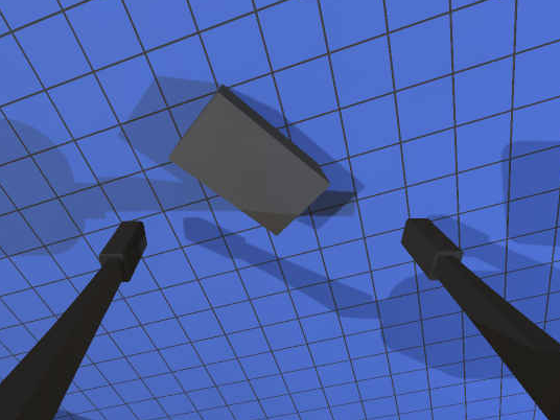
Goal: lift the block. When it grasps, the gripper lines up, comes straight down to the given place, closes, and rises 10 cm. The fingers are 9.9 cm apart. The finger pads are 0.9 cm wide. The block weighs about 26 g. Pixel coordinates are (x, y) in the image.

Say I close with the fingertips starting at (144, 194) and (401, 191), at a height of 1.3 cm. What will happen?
It slips out as the fingers close.
